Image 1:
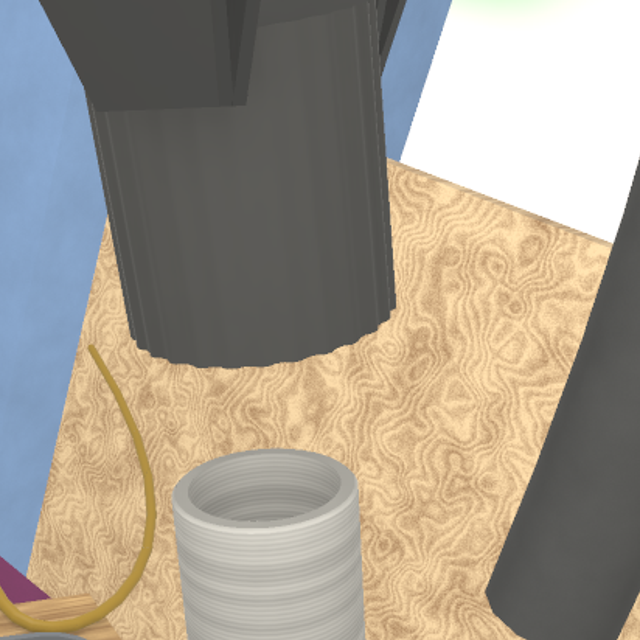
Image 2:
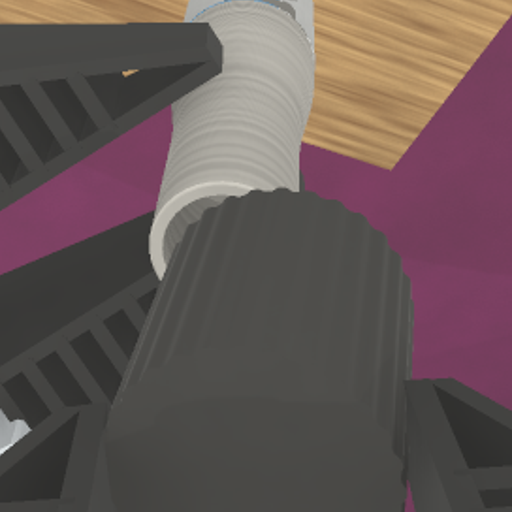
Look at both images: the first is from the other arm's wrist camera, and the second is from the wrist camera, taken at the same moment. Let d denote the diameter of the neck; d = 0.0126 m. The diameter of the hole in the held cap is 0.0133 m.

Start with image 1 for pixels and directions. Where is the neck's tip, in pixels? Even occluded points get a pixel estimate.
(264, 485)
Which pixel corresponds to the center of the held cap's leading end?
(262, 311)
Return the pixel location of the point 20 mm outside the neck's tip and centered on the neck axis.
(240, 187)
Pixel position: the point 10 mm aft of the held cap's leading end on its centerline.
(243, 169)
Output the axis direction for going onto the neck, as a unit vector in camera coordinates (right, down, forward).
[0.08, 0.94, 0.33]
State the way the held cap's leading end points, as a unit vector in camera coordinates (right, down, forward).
[0.13, 0.90, 0.42]
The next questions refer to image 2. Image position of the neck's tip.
(223, 250)
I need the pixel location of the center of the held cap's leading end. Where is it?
(287, 299)
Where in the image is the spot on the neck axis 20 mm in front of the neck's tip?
(206, 401)
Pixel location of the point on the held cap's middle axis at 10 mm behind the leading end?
(270, 381)
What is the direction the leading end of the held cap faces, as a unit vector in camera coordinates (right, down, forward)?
[0.21, -0.30, 0.93]
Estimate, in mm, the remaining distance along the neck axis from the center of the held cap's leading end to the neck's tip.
10.5 mm
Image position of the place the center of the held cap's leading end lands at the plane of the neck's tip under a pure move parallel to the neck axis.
(288, 229)
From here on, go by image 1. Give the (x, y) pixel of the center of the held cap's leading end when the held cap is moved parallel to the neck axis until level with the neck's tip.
(272, 449)
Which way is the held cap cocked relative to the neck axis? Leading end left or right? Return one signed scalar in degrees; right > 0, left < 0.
3
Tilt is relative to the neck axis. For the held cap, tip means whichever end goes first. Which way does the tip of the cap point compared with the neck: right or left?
Right
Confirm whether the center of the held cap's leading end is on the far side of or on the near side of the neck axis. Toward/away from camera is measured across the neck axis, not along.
far side
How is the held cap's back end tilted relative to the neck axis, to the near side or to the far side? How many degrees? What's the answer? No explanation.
6 degrees to the near side
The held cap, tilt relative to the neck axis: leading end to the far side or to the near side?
far side
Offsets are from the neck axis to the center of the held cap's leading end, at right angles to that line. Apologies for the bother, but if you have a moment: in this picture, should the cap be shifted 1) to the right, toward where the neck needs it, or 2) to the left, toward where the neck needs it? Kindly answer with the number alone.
2
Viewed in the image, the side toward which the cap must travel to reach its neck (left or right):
Left
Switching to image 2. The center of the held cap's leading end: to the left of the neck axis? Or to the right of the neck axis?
right
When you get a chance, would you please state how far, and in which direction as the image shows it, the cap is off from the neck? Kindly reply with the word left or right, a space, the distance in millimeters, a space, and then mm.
right 5.2 mm
